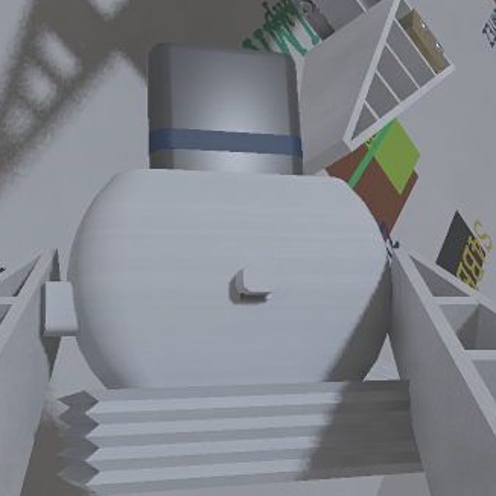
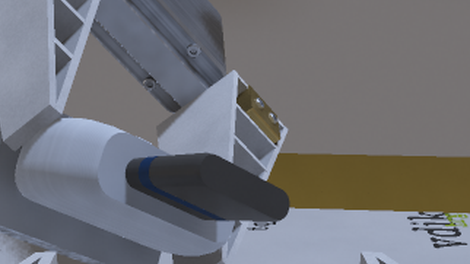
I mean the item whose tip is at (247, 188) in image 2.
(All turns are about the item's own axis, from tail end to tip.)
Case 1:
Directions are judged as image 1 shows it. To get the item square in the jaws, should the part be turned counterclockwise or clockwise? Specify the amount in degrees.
Counterclockwise, 18 degrees
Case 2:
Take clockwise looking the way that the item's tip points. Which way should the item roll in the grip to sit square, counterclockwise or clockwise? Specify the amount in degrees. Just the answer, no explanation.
Counterclockwise, 18 degrees
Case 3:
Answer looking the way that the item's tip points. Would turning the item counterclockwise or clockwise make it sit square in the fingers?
Counterclockwise
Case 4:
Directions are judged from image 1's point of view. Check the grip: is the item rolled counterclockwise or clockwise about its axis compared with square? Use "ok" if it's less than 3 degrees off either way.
Clockwise
